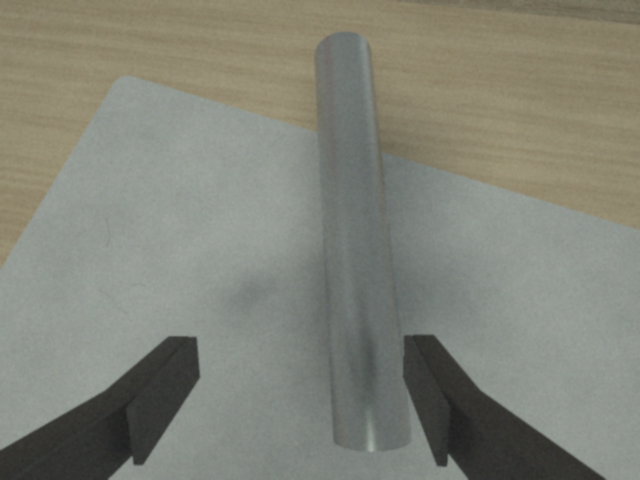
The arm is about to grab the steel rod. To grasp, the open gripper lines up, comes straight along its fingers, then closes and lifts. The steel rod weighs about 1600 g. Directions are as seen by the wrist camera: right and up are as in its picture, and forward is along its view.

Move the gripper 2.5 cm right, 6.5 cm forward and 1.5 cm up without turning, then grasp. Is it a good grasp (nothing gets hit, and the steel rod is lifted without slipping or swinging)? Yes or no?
No

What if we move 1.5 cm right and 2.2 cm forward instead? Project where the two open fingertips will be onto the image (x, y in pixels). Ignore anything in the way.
(256, 338) and (428, 337)

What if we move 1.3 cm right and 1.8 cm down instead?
(238, 409) and (443, 409)

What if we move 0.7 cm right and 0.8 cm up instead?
(219, 332) and (423, 331)

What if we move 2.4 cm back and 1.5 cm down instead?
(166, 445) and (426, 446)

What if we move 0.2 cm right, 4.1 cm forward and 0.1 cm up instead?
(235, 324) and (385, 323)

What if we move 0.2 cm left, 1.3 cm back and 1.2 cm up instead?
(176, 330) and (405, 328)

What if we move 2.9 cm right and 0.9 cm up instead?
(286, 330) and (491, 329)
